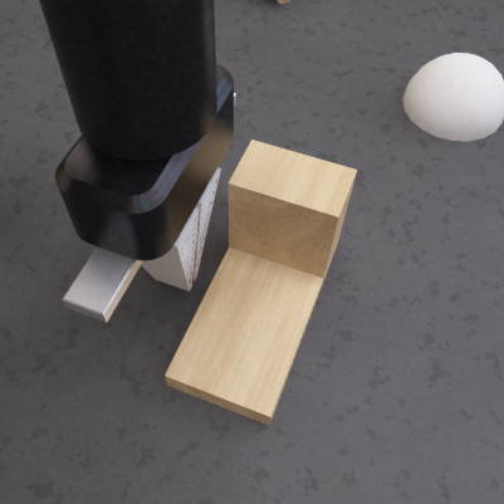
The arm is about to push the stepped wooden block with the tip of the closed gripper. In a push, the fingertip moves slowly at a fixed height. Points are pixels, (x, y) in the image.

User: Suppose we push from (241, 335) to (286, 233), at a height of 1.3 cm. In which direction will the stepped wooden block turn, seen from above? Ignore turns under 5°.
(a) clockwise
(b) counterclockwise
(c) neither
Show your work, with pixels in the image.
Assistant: In the image, it goes mostly up.
The center of mass is at (274, 256). Projected to the push's height, it's at (273, 265).
The push's line passes through the center of mass.
Pushing up, through the center of mass, slides it with almost no turn.
Answer: c
